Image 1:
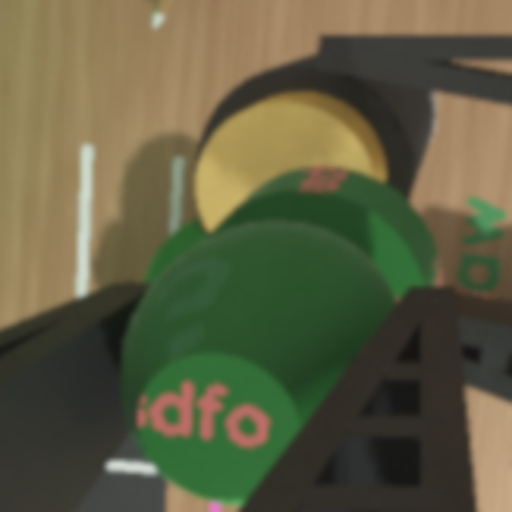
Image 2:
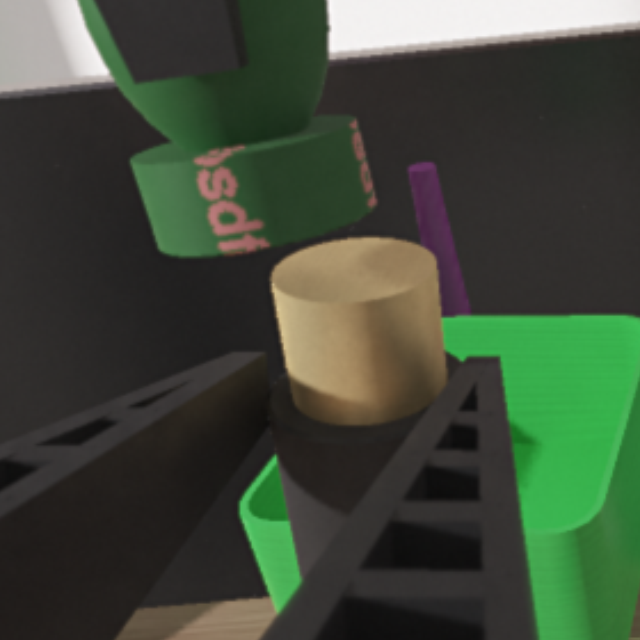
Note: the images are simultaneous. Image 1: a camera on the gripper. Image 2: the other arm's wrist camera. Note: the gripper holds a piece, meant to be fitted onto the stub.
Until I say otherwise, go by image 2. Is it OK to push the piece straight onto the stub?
No. Tilt the piece's tail end 6 degrees to the right and 9 degrees nearer to the camera, pivoting on its leading end. Shift the piece 9 mm to the right and 4 mm further from the camera. Then slide it straight on.
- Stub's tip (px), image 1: (286,190)
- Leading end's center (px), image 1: (332,271)
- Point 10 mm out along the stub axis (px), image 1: (274,202)
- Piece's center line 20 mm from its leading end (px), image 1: (287,334)
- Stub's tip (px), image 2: (355,268)
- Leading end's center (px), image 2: (271,224)
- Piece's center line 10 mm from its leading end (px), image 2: (248,143)
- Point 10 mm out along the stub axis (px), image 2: (345,196)
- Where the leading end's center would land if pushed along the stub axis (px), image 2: (283,291)
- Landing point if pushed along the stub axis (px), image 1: (340,257)

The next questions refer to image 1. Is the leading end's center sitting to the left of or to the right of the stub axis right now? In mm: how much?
6 mm right

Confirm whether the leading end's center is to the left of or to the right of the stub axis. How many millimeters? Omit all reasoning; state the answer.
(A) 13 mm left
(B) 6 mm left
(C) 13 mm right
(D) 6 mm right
D

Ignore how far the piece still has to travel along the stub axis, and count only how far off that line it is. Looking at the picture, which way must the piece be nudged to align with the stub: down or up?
Up

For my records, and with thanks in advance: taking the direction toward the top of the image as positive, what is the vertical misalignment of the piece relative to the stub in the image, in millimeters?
-8 mm

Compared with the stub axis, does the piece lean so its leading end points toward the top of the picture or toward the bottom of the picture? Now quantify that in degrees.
7 degrees up

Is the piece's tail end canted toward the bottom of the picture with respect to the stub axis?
Yes
